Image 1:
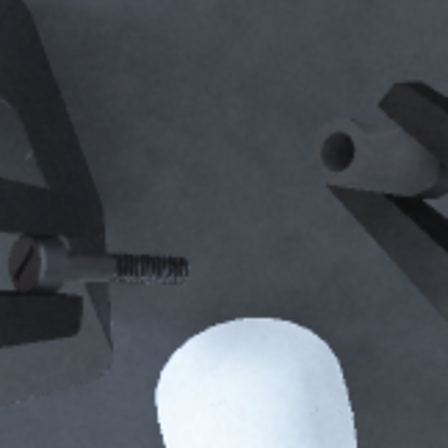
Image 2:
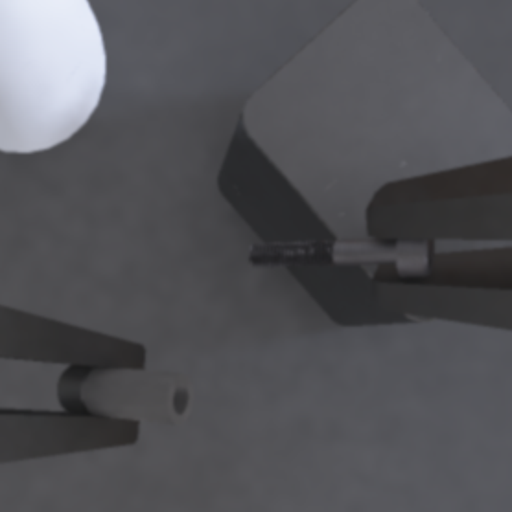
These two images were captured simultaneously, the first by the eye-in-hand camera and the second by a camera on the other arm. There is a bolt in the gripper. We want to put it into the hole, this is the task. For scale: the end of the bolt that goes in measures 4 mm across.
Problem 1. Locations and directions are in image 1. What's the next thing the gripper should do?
Move the bolt 19 mm toward the top of the picture and 17 mm to the near side. Then guide it straight in.
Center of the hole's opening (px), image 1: [337, 151]
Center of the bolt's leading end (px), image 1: [181, 270]
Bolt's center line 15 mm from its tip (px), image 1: [100, 267]
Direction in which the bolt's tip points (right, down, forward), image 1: [0.76, 0.06, 0.65]
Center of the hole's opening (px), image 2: [180, 399]
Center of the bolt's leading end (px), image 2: [252, 255]
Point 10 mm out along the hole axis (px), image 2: [235, 404]
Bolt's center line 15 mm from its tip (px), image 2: [344, 252]
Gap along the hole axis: 10 mm
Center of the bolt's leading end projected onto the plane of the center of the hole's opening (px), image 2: [199, 257]
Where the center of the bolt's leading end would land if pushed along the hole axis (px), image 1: [228, 273]
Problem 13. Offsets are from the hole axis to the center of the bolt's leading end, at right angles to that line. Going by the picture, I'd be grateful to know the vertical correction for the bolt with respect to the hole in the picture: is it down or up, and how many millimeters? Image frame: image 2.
Down, 25 mm
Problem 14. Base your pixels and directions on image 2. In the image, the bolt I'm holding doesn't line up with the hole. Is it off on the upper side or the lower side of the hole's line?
upper
